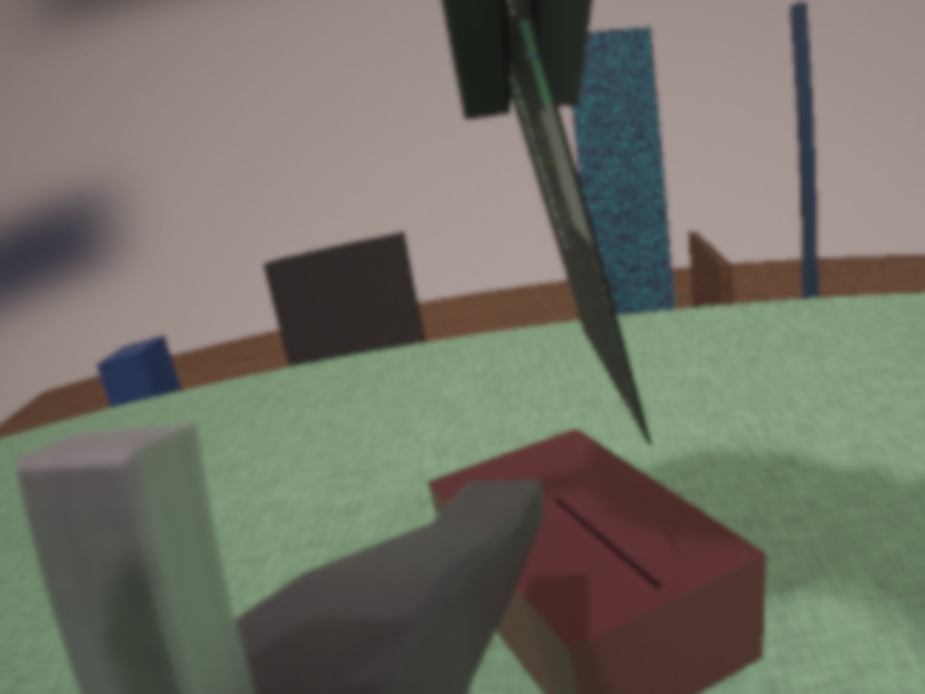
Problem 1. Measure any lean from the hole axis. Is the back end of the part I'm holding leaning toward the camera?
Yes.

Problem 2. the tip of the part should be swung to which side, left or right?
left

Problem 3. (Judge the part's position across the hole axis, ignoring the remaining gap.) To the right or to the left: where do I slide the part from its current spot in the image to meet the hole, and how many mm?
To the left, 7 mm

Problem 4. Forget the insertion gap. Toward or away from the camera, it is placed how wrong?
Too much toward the camera

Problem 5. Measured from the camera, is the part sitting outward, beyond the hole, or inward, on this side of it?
Inward

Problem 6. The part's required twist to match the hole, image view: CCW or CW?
CCW

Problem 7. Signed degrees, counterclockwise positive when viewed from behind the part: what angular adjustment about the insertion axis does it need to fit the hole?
+17

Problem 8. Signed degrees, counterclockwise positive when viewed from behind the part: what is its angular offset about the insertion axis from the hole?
-17
